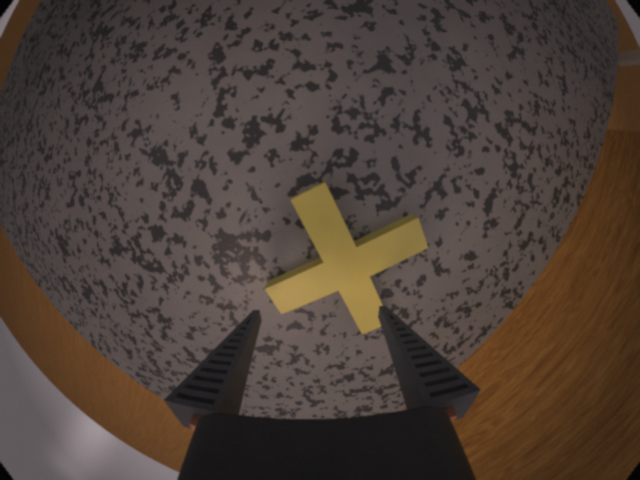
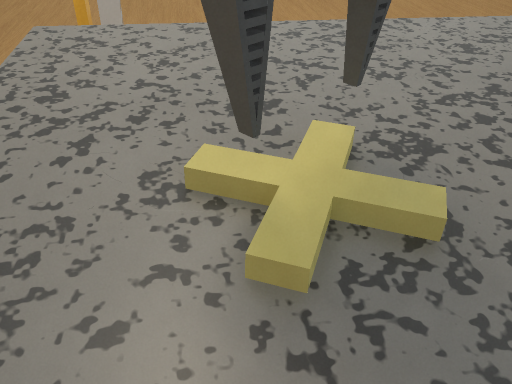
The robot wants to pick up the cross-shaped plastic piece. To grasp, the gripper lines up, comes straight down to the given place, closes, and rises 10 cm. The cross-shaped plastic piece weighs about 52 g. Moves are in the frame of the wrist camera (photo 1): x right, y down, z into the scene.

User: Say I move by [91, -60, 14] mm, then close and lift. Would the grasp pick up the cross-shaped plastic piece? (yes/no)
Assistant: no

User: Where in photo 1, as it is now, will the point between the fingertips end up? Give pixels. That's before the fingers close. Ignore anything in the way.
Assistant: [445, 221]

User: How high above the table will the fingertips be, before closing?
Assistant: 4 mm
